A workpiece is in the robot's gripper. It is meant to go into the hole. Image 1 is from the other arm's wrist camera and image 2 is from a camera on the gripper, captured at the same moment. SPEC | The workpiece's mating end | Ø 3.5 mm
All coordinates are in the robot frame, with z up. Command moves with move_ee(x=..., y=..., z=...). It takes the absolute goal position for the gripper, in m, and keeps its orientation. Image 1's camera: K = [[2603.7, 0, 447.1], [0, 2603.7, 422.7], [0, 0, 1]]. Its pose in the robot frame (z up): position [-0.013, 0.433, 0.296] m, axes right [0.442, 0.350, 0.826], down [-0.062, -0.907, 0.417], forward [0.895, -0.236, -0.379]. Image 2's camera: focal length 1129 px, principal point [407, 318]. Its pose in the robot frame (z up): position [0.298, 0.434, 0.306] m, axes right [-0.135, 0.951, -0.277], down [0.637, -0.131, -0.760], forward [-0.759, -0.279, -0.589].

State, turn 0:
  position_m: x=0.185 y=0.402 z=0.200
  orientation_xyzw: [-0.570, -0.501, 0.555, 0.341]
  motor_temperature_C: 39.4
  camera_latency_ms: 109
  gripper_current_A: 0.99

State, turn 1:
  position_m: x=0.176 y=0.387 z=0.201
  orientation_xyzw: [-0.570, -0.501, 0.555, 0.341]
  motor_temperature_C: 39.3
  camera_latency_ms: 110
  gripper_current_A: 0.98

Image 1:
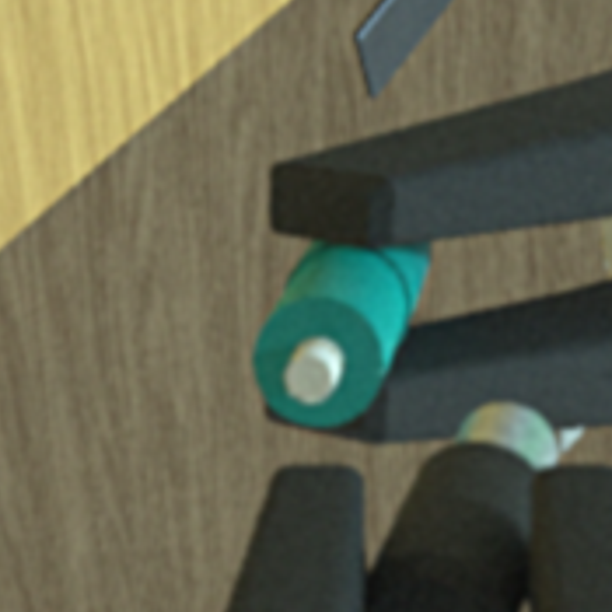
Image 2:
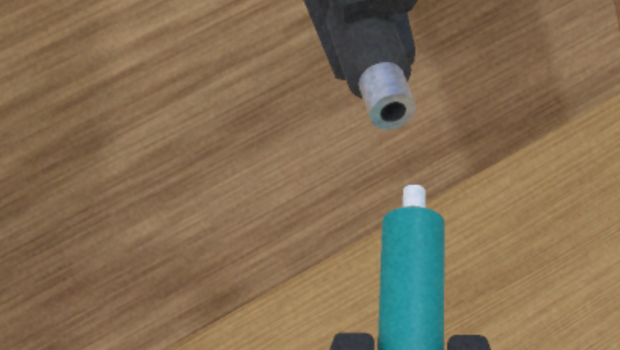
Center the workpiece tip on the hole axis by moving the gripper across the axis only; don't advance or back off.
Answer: move_ee(x=0.181, y=0.389, z=0.215)
